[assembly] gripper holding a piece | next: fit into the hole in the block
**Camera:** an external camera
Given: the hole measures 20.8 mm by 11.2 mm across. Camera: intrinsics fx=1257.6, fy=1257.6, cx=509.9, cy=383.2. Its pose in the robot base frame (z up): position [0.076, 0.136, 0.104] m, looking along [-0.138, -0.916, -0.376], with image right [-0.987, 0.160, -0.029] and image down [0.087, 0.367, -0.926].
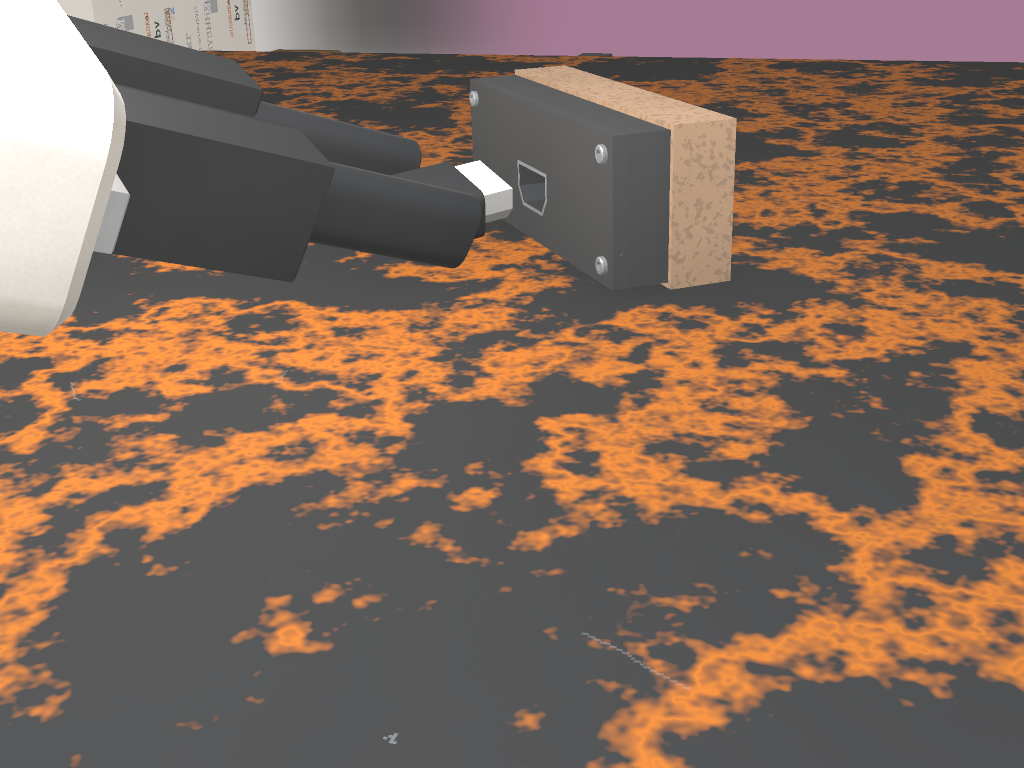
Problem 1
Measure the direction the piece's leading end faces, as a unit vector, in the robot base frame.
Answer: [-0.94, -0.32, 0.09]

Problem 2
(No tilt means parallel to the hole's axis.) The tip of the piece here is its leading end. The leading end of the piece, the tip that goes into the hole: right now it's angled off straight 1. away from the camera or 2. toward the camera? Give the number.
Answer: 1

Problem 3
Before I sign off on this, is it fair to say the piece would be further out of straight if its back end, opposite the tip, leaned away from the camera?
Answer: No

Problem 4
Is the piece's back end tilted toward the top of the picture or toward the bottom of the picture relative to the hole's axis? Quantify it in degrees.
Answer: down, 7°

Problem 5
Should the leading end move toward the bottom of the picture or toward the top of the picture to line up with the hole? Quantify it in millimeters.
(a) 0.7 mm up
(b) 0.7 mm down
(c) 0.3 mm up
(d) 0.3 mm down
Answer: b

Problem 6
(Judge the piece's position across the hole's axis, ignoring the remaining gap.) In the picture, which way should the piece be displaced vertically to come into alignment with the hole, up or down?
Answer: Down

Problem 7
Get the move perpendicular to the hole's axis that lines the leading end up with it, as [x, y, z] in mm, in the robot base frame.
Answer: [-0.7, 3.4, 0.1]

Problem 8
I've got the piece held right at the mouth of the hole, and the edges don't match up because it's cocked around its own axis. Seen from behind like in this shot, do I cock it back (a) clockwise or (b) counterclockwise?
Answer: b

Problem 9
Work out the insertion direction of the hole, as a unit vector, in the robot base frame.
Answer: [-0.98, -0.20, 0.00]

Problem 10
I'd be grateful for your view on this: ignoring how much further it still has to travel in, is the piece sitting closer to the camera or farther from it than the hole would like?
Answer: farther

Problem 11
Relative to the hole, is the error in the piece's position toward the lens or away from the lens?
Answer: Away from the lens
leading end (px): (496, 190)
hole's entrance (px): (532, 188)
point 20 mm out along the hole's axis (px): (468, 196)
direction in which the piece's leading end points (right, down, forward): [0.88, -0.29, 0.39]
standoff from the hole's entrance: 10.0 mm
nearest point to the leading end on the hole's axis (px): (500, 192)
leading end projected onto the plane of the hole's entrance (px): (527, 186)
